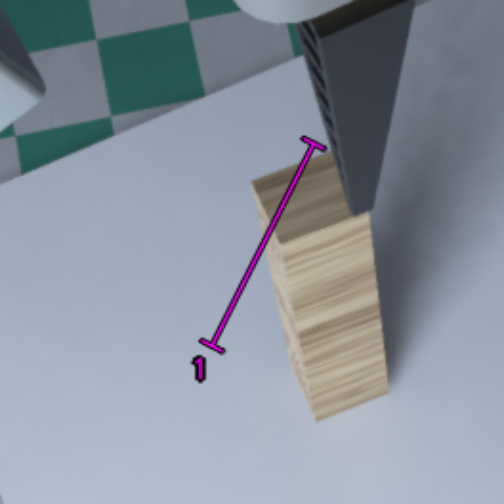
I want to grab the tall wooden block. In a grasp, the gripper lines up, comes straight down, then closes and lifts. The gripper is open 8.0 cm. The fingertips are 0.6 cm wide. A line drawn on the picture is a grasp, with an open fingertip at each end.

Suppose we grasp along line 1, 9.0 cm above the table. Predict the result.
It slips out as the fingers close.
